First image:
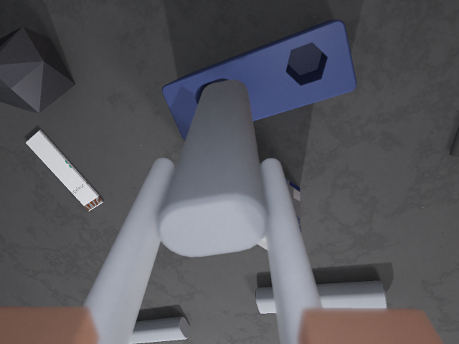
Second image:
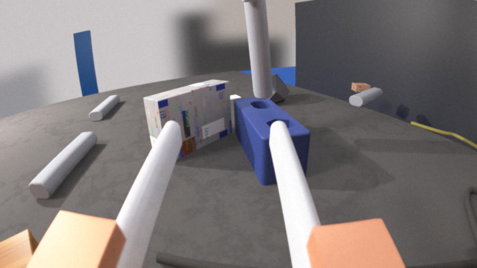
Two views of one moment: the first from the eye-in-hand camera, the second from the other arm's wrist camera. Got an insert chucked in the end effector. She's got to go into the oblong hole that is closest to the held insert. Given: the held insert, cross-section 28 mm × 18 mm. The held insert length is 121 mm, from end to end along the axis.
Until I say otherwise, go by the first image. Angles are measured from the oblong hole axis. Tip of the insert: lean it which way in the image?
Right
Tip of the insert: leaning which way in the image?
Left
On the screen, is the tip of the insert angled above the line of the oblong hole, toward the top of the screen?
Yes
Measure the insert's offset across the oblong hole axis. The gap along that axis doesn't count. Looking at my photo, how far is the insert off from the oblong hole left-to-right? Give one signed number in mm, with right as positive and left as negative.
+8.8 mm
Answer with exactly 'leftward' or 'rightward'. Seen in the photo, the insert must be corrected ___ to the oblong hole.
leftward
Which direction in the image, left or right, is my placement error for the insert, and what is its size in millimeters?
Right, 8.8 mm
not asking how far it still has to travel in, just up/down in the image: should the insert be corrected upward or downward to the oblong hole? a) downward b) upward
a
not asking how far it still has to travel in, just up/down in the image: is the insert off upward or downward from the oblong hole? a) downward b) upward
b
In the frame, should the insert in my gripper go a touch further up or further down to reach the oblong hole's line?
down
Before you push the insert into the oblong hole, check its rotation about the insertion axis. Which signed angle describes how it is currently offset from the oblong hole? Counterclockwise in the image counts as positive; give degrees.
-9°
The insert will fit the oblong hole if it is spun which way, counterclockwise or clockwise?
counterclockwise
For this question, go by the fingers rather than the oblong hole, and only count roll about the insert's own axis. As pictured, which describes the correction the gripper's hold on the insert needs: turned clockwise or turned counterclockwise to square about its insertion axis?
It needs to be turned clockwise.
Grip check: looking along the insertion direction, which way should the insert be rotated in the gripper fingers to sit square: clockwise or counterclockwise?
Clockwise
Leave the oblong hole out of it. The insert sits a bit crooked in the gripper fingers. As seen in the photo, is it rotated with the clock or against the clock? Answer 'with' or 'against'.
against
